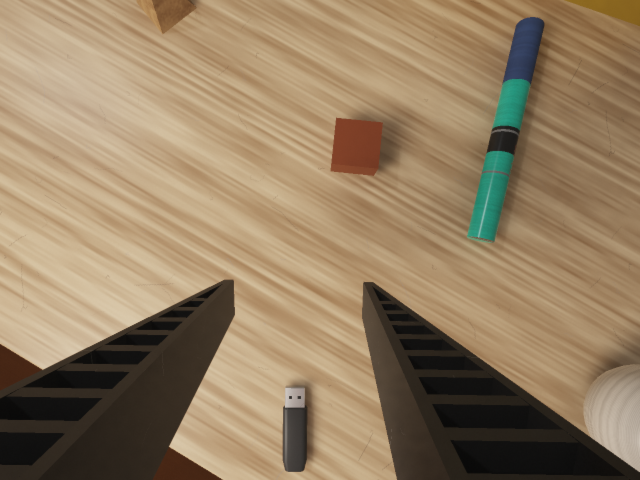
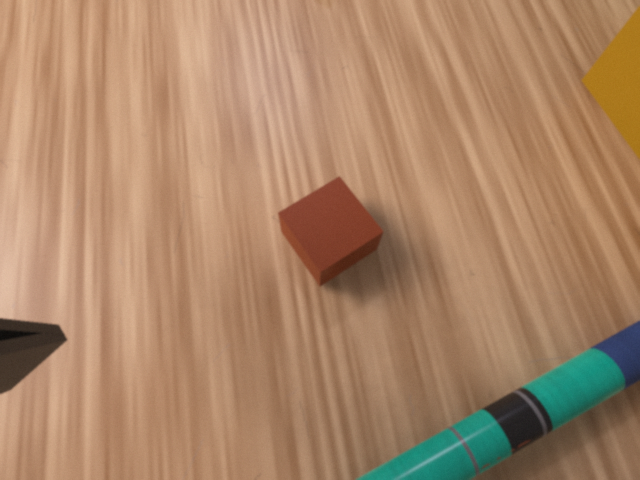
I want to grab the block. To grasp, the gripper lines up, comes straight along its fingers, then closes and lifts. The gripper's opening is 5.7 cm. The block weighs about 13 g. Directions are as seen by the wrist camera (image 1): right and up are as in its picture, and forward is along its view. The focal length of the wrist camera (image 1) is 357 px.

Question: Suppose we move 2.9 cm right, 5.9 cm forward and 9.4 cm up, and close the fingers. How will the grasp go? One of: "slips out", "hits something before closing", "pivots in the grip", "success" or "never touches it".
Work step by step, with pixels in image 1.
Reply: Open fingertips: (305, 128) and (399, 129)
Their height above the table: 1.4 cm
Way in: clear.
The fingers overlap it by 0.7 cm from their tips.
Width at the pads: 2.8 cm
Once gripped, the pads press on it head-on.
Weight: about 13 g
Center of mass: (355, 147)
The pads can hold that.
Answer: success
